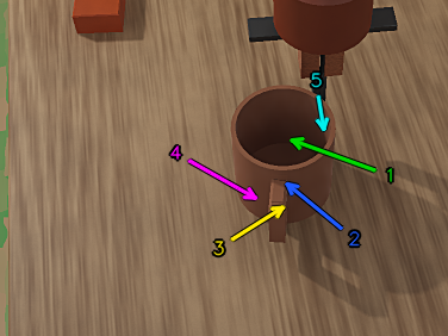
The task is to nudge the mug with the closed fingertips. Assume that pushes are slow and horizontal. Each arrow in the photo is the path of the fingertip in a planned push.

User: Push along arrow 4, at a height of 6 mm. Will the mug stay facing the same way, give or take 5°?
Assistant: No
